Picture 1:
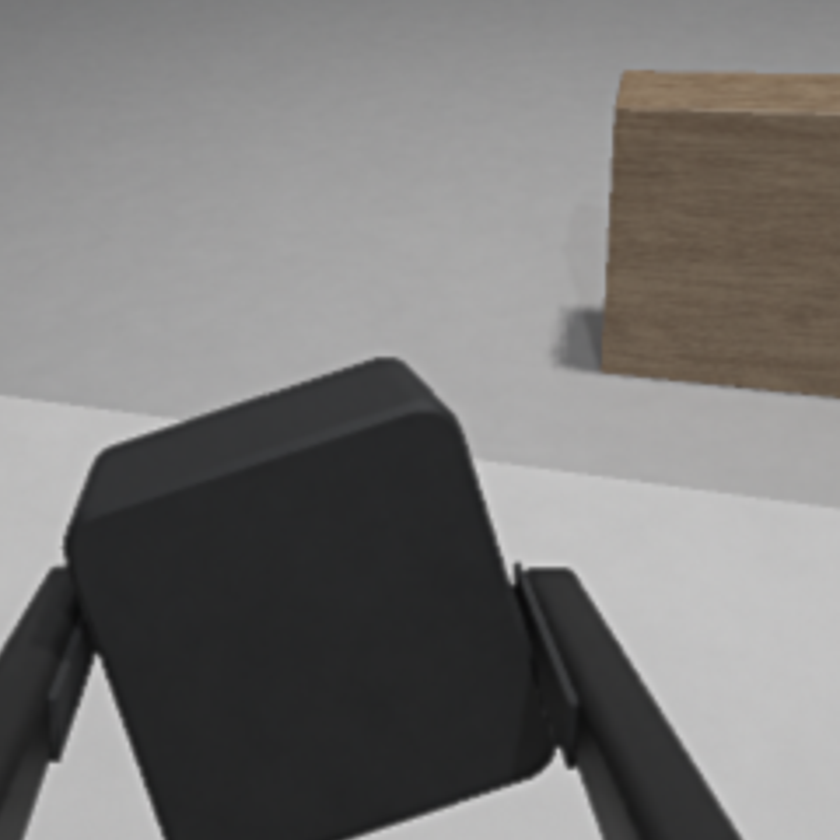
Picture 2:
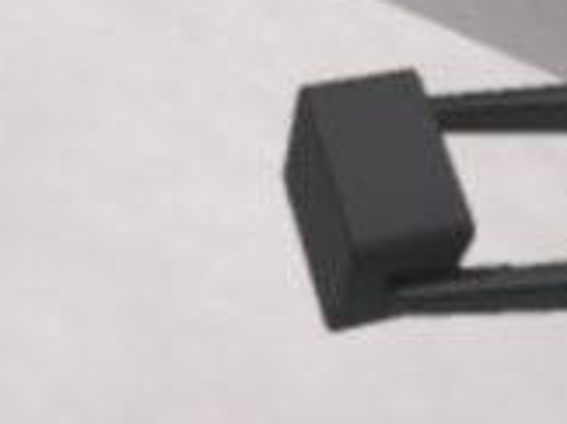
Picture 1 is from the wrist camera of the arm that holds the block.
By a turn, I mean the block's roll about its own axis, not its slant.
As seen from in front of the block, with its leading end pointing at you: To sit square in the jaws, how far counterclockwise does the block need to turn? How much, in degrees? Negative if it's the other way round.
+17

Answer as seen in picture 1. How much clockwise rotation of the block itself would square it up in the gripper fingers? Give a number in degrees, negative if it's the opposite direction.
+17
